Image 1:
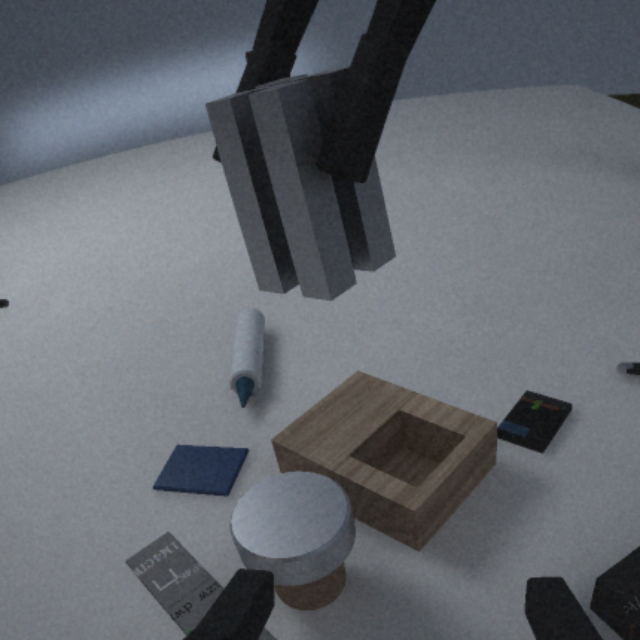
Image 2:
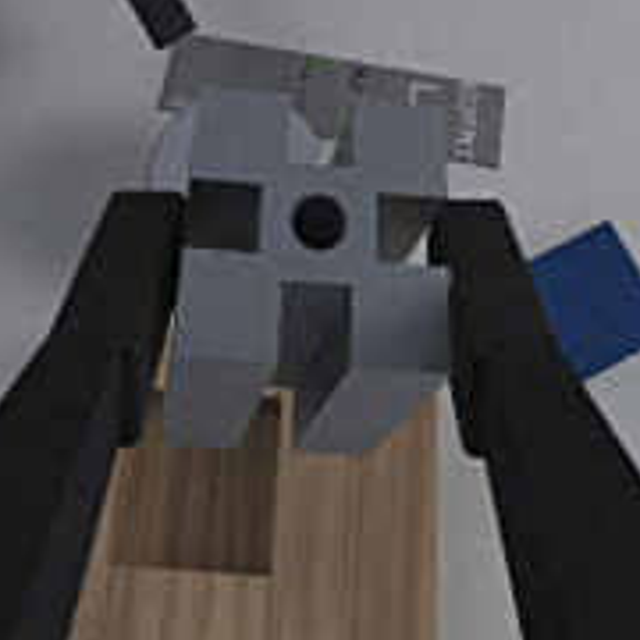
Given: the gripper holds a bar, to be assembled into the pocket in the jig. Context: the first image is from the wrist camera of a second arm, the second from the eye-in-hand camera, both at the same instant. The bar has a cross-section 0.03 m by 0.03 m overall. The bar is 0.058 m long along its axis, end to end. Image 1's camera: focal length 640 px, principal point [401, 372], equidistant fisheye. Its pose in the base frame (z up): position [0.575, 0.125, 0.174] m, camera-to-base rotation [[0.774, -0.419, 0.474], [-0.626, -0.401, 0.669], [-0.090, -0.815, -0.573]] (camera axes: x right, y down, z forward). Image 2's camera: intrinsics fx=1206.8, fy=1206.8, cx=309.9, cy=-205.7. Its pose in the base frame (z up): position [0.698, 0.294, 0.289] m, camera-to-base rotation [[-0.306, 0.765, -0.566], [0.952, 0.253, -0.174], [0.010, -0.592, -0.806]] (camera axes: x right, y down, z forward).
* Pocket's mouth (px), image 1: [407, 446]
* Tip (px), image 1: [327, 273]
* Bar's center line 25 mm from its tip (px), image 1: [307, 194]
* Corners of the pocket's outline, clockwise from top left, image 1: [348, 455], [399, 409], [466, 436], [417, 487]
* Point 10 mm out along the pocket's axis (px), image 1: [405, 424]
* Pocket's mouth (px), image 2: [197, 477]
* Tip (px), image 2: [269, 339]
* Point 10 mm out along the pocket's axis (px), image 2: [193, 470]
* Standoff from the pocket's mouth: 70.8 mm
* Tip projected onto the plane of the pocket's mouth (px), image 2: [275, 420]
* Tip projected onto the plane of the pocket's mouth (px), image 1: [357, 449]

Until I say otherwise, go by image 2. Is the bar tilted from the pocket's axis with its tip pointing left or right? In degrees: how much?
6° left

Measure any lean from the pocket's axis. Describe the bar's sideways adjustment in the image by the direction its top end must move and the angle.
Left, 6°

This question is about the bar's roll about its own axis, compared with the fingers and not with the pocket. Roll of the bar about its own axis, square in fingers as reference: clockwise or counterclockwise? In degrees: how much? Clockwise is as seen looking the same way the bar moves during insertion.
1° clockwise

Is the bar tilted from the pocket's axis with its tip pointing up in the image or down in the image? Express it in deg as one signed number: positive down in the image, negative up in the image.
0

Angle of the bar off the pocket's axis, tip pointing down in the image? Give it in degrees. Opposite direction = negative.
0

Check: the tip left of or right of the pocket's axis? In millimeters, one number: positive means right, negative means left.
15.1

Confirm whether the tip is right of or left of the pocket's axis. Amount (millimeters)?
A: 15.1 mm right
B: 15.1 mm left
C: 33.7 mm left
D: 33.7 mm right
A

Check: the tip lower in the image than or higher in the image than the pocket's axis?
Higher

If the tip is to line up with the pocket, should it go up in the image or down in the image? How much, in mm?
10.0 mm down

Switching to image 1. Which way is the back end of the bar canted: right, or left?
It's canted left.

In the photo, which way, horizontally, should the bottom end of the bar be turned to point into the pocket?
Left

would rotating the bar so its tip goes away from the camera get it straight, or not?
yes

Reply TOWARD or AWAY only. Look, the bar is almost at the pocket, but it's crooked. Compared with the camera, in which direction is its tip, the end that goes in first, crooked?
TOWARD
